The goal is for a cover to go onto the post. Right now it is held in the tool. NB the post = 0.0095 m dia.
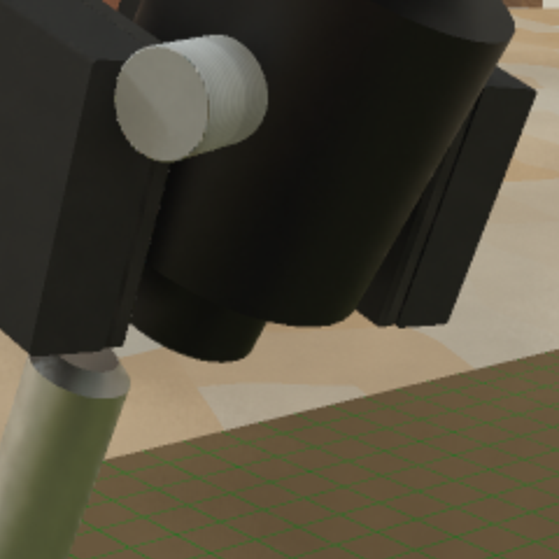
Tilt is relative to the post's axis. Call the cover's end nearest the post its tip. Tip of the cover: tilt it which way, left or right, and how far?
5° to the right

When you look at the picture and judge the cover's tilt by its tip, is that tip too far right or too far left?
The tip is too far left.

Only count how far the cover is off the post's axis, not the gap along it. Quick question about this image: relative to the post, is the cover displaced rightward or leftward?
It's displaced rightward.

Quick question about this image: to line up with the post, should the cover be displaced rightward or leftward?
It should be displaced leftward.

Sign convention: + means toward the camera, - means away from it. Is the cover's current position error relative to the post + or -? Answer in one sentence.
The error is -.

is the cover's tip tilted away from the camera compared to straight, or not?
yes
